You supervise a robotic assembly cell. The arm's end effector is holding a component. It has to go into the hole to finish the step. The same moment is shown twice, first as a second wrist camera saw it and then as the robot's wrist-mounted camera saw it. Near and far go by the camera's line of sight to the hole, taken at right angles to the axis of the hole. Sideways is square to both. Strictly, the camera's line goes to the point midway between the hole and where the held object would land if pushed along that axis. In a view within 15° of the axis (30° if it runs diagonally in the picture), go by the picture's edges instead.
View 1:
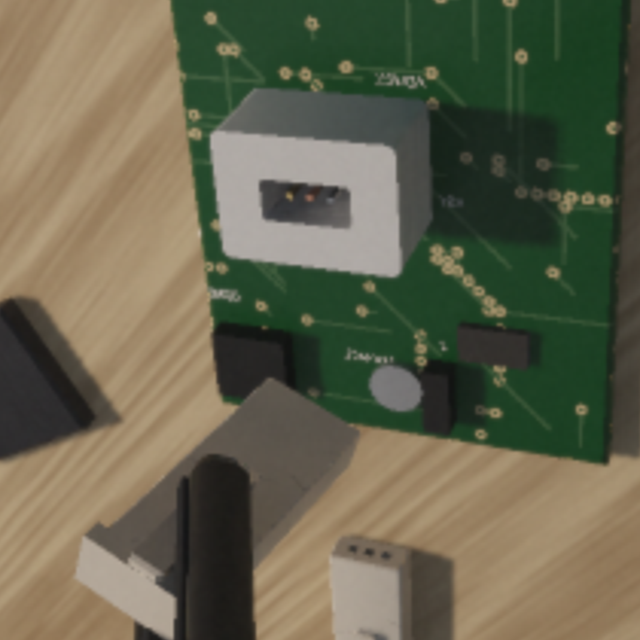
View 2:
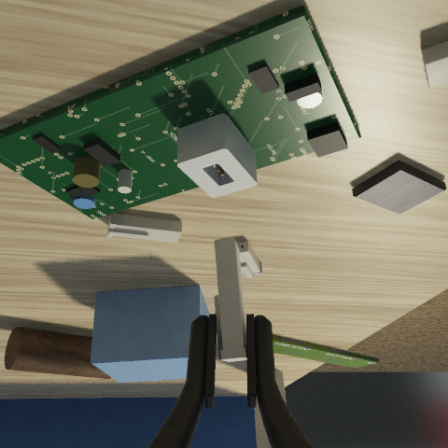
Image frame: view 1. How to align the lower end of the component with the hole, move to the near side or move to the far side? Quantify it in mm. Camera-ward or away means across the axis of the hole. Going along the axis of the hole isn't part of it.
Near side, 0.2 mm

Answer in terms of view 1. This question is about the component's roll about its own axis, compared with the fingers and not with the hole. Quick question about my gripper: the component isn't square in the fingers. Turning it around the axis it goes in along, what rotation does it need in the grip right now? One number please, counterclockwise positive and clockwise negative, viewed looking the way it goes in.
-6°

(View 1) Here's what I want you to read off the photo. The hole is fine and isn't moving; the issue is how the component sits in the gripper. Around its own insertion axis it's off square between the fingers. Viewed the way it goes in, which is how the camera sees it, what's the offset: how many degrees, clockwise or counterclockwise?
6 degrees counterclockwise

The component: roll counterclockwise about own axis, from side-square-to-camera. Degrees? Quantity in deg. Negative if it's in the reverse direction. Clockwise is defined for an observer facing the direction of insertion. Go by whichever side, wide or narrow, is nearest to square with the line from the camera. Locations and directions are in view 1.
19

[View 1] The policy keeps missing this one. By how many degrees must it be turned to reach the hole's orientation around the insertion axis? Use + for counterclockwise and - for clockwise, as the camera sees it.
19°

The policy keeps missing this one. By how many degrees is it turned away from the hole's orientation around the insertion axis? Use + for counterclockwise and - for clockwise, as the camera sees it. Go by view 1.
-19°
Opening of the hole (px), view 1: x=305, y=204
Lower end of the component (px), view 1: x=310, y=420
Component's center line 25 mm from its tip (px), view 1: x=158, y=574
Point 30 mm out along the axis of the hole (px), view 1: x=194, y=348
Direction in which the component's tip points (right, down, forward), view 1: [0.53, -0.45, 0.71]
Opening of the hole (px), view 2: x=218, y=175
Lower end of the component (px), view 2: x=227, y=244
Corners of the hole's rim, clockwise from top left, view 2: x=201, y=168, x=217, y=163, x=234, y=181, x=219, y=186
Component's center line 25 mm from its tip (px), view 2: x=235, y=346
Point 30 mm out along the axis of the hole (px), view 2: x=221, y=269
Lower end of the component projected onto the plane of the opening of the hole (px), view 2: x=223, y=148
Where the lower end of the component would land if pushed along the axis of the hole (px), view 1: x=400, y=271

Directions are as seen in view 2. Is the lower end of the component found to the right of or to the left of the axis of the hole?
Right
